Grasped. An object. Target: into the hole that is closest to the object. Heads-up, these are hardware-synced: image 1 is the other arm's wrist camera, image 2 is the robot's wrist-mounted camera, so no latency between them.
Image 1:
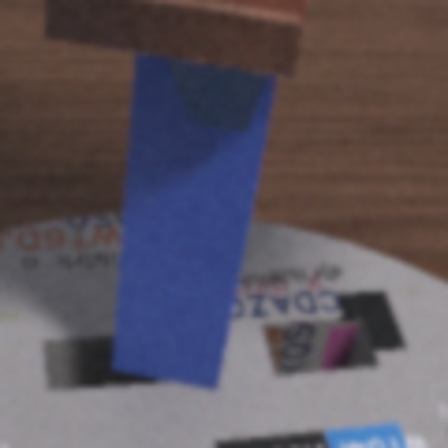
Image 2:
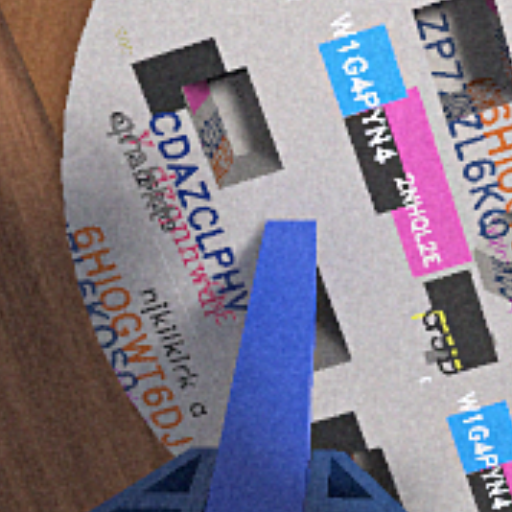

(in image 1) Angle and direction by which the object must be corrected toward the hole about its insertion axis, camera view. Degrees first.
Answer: 20° counterclockwise
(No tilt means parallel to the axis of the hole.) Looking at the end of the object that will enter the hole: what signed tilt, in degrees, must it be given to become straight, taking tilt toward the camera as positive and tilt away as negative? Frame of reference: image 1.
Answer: 3°
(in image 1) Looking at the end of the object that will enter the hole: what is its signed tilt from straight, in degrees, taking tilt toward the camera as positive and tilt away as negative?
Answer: -3°
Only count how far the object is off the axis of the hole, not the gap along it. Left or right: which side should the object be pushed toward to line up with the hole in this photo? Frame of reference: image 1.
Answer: left
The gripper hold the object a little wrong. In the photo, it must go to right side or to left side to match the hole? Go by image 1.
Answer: Left side
